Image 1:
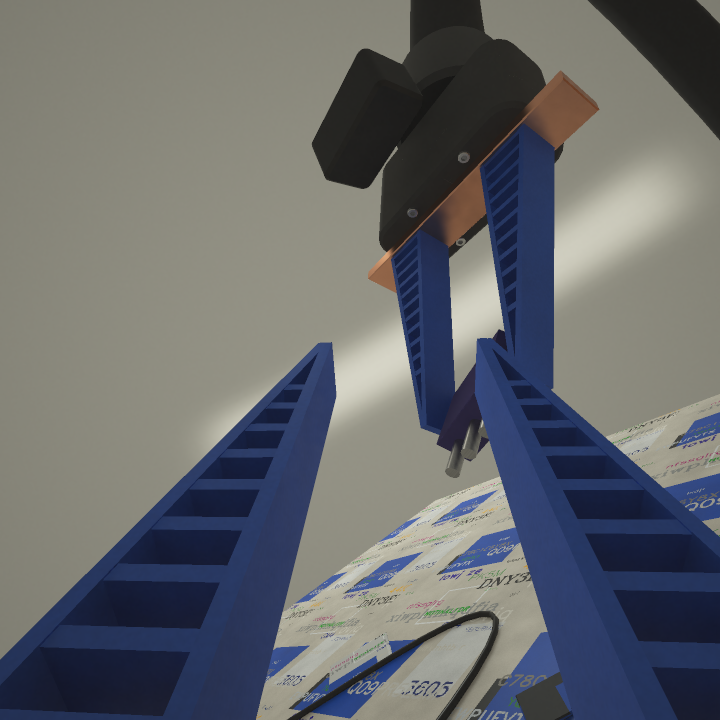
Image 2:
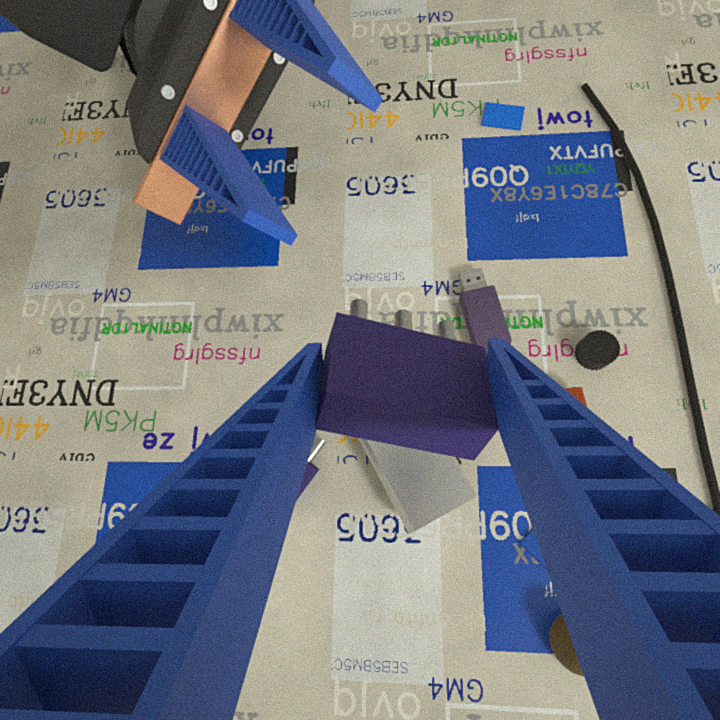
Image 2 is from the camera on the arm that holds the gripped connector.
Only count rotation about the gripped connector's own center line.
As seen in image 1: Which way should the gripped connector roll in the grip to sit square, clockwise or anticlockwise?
Clockwise
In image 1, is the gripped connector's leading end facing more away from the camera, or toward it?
Toward
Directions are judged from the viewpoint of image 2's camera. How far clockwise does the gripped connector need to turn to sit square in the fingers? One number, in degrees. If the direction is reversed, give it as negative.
-19
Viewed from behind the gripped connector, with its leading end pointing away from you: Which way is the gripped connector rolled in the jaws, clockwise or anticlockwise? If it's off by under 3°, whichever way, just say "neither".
Clockwise
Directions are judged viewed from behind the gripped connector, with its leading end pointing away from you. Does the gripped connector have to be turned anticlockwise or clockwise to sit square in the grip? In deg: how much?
19° anticlockwise
